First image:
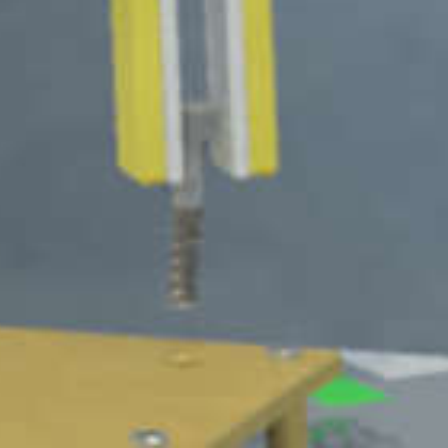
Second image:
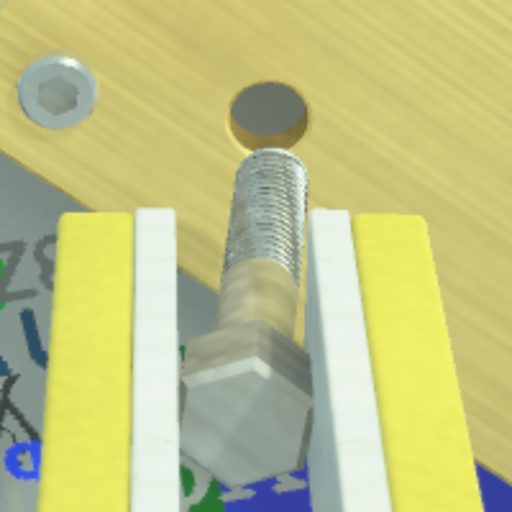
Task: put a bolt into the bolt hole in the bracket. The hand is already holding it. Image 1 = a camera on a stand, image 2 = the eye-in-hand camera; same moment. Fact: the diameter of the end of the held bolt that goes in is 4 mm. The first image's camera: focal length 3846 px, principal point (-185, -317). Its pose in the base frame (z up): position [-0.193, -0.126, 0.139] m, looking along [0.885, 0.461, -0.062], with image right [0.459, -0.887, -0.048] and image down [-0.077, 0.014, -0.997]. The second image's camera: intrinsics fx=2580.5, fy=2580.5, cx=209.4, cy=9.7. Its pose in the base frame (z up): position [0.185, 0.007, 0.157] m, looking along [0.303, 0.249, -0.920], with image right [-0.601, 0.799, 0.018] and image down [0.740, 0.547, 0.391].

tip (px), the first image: (182, 304)
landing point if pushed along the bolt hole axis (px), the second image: (267, 121)
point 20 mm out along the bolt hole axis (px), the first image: (177, 198)
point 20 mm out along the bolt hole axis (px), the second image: (285, 296)

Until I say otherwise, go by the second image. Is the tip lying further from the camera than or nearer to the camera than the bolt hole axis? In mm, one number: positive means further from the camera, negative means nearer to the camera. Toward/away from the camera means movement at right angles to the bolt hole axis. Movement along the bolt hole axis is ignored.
0.0
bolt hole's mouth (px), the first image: (184, 362)
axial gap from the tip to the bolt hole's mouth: 7.1 mm
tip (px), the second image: (272, 178)
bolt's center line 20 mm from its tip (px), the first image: (190, 139)
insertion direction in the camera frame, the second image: [-0.02, -0.39, 0.92]
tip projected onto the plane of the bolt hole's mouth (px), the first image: (185, 362)
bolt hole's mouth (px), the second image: (268, 120)
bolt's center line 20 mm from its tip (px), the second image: (248, 378)

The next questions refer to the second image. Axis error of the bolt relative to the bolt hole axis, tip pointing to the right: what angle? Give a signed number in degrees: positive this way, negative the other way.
5.6

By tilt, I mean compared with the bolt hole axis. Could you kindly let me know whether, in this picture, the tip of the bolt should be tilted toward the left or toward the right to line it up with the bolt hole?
The tip should be tilted toward the left.
